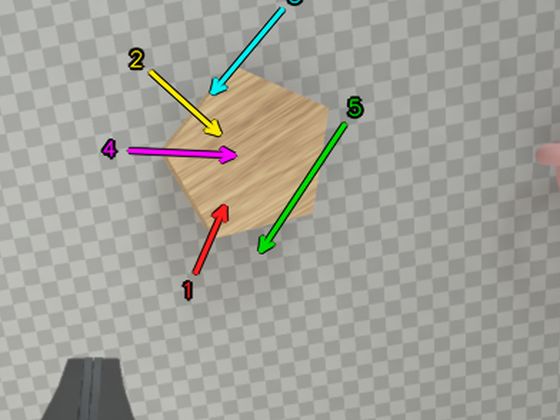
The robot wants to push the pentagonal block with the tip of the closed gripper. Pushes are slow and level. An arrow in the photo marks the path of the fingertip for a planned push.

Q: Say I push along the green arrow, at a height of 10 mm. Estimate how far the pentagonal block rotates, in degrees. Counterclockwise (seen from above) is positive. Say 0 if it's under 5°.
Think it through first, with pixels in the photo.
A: The push goes from [344, 124] to [261, 250].
In the photo, it goes mostly down.
The center of mass is at [241, 156].
The push's line passes right of the center of mass.
Pushing down, right of the center of mass, turns it clockwise.
Answer: -20
